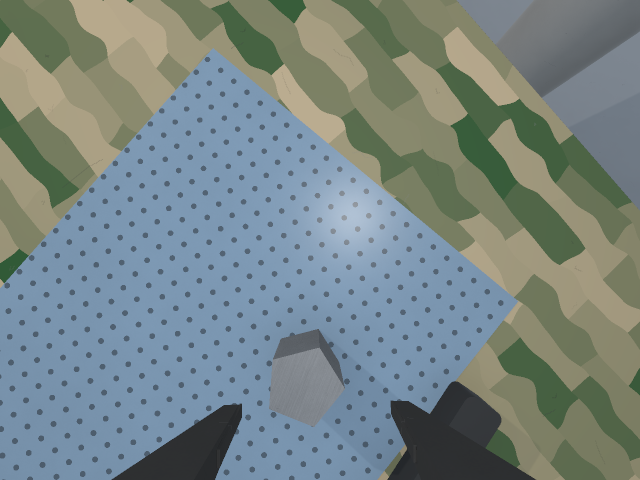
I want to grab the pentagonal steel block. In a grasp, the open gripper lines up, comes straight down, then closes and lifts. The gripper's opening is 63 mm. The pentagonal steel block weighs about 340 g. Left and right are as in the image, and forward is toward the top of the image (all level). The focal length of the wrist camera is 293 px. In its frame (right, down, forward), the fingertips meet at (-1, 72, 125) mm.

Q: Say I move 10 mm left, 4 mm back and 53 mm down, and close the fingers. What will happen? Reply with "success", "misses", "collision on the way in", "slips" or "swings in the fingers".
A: success

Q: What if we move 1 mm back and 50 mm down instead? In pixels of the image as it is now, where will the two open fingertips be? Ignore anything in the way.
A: (262, 367) and (369, 364)

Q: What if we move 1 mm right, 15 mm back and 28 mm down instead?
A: (257, 411) and (379, 408)
